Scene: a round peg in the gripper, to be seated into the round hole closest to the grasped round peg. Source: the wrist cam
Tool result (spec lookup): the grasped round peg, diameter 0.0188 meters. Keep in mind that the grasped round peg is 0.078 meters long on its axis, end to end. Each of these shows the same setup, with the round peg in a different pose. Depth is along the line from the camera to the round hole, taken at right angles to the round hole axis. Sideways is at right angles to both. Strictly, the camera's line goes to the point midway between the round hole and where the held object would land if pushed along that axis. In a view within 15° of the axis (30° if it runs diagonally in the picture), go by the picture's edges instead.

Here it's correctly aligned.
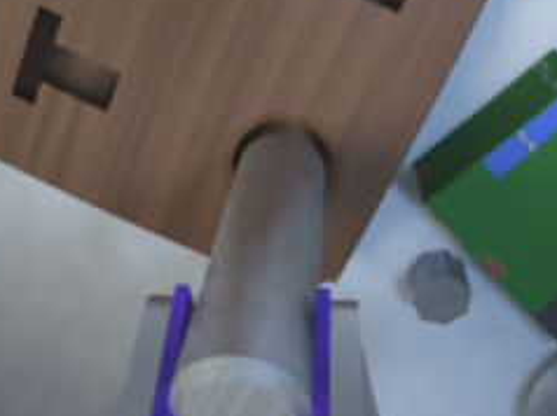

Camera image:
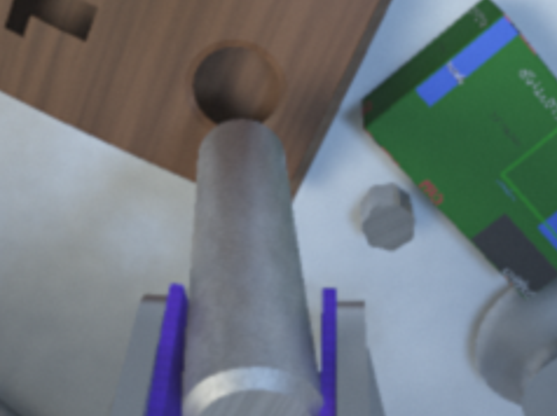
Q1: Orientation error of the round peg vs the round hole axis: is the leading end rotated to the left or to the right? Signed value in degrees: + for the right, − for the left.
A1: -9
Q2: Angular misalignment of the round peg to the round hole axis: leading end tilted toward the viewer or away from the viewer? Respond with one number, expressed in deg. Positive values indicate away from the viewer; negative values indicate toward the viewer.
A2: -1
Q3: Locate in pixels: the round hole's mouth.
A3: [235, 90]

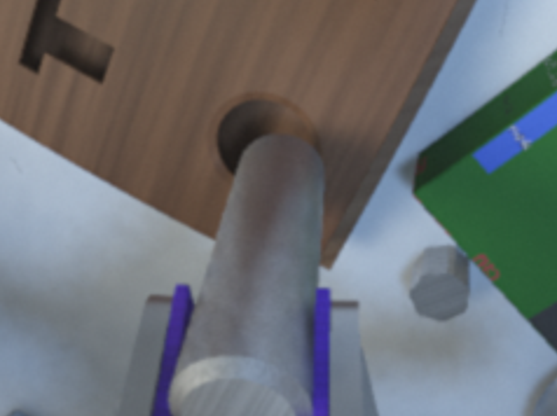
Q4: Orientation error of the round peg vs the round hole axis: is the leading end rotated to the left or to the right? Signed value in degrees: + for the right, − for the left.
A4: -8
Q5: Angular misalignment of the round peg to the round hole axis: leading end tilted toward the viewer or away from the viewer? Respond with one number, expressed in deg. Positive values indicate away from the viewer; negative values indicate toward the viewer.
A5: 5
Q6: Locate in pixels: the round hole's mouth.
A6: [263, 147]

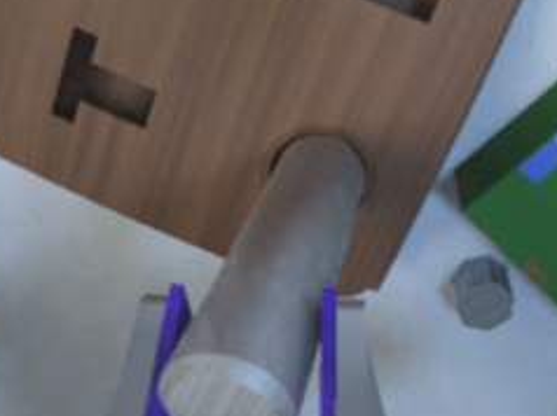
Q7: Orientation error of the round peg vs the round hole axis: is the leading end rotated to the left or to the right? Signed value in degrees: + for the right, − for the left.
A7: 4
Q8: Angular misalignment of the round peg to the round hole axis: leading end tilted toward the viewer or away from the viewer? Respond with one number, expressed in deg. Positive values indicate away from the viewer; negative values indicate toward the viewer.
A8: -1
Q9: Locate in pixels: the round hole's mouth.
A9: [318, 180]

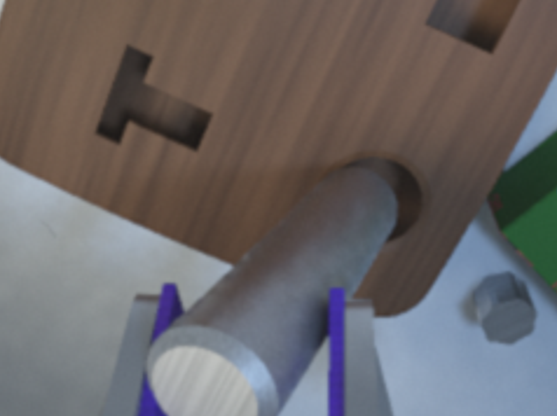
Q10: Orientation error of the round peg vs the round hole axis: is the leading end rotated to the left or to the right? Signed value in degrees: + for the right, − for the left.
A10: 15
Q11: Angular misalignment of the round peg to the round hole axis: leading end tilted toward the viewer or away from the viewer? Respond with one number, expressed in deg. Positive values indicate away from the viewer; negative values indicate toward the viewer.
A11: 9
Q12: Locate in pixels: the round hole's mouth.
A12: [372, 203]

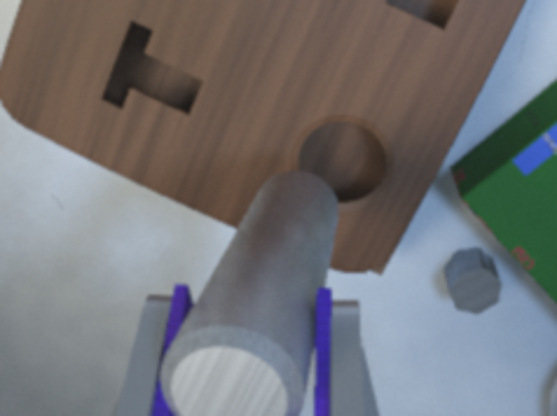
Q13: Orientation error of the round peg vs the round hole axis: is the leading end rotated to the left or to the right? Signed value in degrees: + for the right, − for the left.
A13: 3
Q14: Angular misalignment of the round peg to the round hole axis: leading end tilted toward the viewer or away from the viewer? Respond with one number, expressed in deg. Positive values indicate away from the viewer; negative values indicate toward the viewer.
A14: 6
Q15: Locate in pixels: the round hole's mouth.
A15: [342, 164]

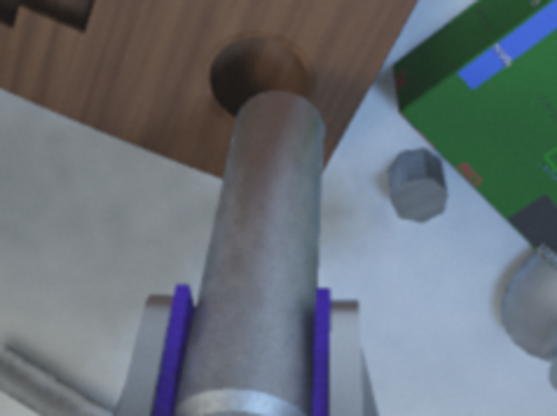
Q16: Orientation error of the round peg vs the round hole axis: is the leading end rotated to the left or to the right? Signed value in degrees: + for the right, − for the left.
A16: 0
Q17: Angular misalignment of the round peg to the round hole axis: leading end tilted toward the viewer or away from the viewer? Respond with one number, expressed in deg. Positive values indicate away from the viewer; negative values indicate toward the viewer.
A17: 0
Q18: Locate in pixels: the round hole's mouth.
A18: [258, 84]

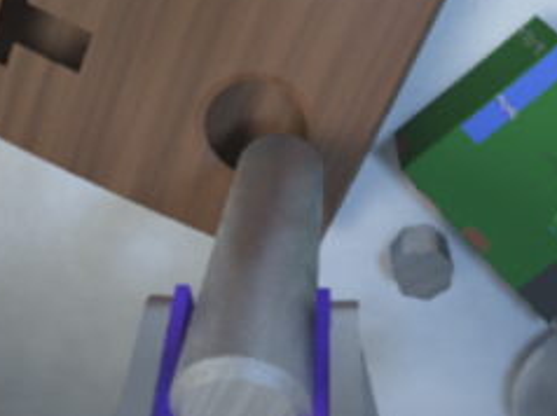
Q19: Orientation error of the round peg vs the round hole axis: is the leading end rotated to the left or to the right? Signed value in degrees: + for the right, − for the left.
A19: 0
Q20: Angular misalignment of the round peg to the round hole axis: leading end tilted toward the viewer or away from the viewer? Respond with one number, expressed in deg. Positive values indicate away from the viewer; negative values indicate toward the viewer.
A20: 0
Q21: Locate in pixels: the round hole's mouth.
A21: [254, 130]
